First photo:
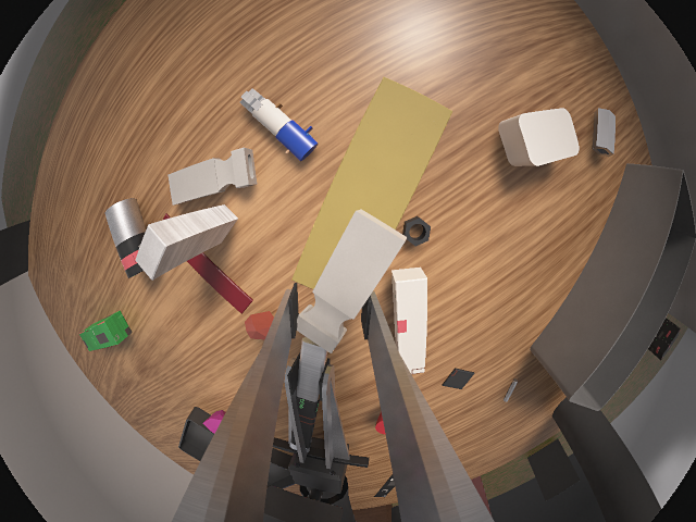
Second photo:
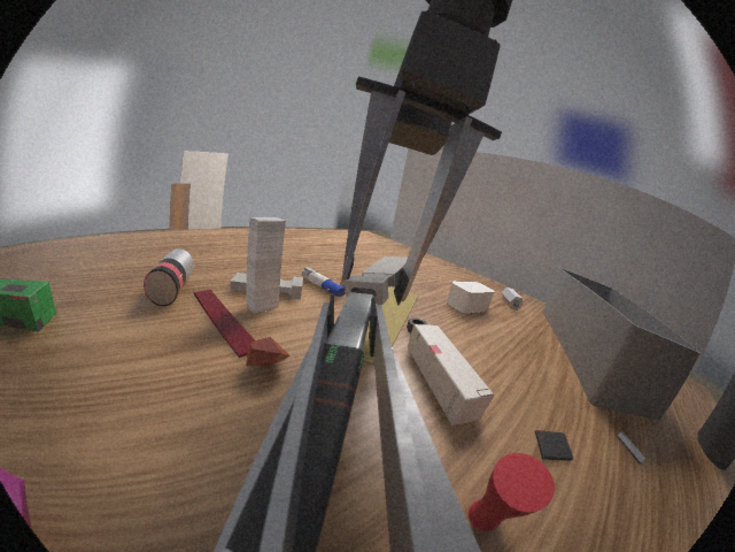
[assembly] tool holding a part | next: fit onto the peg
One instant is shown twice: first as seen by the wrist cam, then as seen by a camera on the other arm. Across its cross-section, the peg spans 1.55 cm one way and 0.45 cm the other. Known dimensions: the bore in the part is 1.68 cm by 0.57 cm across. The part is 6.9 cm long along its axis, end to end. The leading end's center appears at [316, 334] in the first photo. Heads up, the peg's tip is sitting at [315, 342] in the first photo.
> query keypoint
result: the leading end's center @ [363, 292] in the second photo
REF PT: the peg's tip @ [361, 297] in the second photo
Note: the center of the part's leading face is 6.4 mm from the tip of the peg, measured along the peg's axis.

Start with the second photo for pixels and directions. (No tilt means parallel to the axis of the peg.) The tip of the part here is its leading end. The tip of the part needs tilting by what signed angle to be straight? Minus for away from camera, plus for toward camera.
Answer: +5°

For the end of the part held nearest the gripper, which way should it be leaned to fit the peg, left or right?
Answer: left

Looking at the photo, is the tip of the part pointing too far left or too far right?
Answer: It's pointing too far left.

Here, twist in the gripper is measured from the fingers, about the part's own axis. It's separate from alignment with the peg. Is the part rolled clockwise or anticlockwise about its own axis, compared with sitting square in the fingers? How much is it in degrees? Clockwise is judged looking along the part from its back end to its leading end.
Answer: 24 degrees clockwise

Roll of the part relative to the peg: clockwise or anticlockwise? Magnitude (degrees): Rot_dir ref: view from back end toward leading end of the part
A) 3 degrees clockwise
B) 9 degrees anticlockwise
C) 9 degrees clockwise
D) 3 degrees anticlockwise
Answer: C

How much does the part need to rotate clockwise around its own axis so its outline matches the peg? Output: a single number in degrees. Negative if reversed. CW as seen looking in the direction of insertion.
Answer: -9
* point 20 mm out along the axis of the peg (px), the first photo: [320, 314]
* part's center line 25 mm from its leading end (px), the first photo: [336, 301]
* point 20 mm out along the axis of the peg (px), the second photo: [366, 284]
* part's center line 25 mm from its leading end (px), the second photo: [378, 279]
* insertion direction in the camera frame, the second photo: [-0.12, 0.35, -0.93]
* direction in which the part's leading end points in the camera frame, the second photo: [-0.40, 0.32, -0.86]
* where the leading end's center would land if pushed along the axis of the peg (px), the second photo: [361, 297]
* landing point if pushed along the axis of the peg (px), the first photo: [315, 342]

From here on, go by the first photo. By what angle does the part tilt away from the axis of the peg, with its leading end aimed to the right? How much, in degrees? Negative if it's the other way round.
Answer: -16
